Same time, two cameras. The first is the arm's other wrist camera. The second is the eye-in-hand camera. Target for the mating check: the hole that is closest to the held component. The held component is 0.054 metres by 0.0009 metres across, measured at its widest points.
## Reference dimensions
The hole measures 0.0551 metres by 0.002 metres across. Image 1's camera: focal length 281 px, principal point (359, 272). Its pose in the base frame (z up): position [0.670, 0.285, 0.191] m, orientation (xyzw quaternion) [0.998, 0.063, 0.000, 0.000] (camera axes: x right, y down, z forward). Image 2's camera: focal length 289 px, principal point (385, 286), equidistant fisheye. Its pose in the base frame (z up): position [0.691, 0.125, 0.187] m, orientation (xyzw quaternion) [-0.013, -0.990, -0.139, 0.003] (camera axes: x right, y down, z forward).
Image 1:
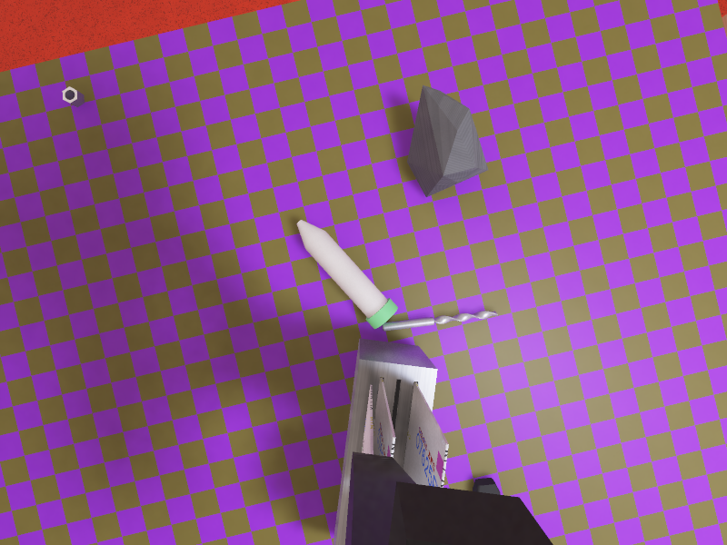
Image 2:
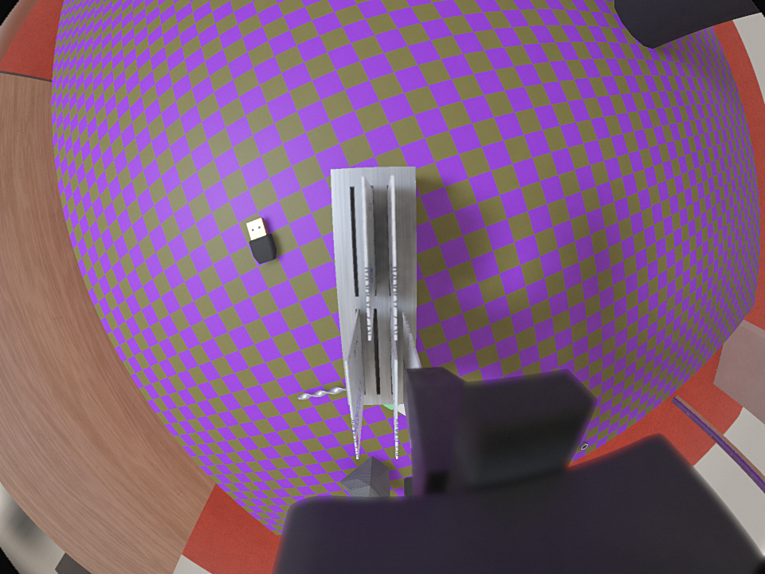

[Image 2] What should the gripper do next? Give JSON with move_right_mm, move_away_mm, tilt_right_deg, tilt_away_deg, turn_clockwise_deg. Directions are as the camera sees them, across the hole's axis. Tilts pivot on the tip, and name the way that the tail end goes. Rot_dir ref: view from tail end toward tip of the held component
{"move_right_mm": -14.6, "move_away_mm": 0.6, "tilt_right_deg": -2, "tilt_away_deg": 0, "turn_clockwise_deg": 0}
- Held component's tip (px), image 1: (364, 439)
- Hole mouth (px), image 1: (392, 432)
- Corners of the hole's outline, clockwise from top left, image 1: (397, 380), (400, 380), (387, 485), (383, 484)
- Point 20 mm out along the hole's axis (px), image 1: (397, 458)
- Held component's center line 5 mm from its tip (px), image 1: (364, 445)
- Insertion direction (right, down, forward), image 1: [0.00, 0.00, 1.00]
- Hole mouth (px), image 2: (376, 355)
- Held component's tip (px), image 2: (403, 359)
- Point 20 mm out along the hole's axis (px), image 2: (375, 375)
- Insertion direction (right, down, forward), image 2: [-0.01, -0.28, 0.96]
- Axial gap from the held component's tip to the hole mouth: 7.2 mm
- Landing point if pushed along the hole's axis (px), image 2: (403, 353)
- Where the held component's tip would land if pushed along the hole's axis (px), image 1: (363, 430)
